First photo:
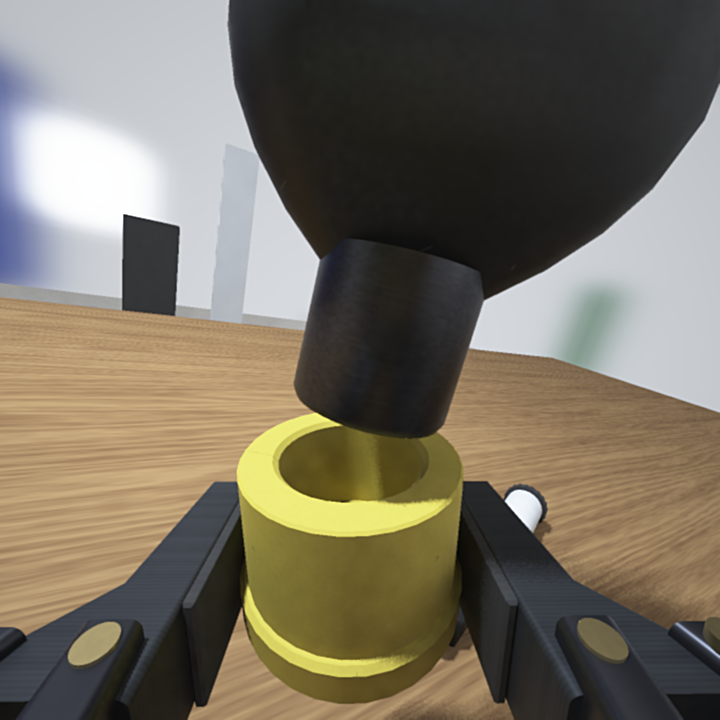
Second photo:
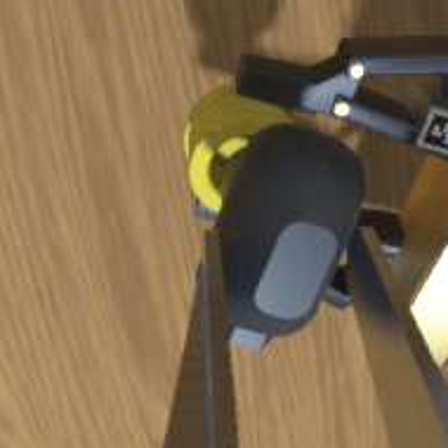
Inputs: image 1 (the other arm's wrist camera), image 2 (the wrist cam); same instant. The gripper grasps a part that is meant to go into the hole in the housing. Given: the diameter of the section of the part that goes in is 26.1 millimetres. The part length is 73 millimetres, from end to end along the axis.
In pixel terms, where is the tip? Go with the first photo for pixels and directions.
[367, 404]

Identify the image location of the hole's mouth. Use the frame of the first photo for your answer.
[350, 451]

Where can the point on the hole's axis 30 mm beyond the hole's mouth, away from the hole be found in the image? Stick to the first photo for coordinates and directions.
[350, 284]

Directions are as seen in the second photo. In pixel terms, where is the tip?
[257, 180]

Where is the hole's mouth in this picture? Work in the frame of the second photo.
[246, 171]

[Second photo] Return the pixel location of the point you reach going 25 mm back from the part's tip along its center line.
[267, 205]

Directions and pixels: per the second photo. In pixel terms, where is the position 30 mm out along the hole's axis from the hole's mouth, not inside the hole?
[255, 220]

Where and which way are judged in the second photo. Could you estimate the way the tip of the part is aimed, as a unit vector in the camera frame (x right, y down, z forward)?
[0.00, -0.17, 0.99]

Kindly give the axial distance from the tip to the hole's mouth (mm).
10

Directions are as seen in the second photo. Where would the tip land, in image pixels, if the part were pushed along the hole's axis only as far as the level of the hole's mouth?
[254, 165]

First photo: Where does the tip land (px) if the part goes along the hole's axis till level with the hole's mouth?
[366, 456]

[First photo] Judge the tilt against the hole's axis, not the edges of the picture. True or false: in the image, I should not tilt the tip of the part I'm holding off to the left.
True

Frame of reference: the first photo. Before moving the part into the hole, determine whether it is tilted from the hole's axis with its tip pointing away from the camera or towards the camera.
towards

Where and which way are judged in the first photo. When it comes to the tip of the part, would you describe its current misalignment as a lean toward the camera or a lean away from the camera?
Toward

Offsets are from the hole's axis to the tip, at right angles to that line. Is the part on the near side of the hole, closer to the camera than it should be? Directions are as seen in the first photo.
Yes

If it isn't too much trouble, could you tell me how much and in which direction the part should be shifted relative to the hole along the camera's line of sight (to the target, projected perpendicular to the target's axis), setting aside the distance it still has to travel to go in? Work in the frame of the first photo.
2 mm away from the camera

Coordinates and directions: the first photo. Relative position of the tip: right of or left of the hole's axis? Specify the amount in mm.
3 mm right

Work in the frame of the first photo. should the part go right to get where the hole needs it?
no

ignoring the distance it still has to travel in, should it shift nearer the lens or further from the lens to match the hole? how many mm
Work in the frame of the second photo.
further from the lens, 2 mm

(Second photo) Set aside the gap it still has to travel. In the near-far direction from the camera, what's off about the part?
It's too near the camera.

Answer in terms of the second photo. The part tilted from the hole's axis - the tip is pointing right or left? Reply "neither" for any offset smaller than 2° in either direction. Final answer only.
left

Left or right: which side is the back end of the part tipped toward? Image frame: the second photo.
Right
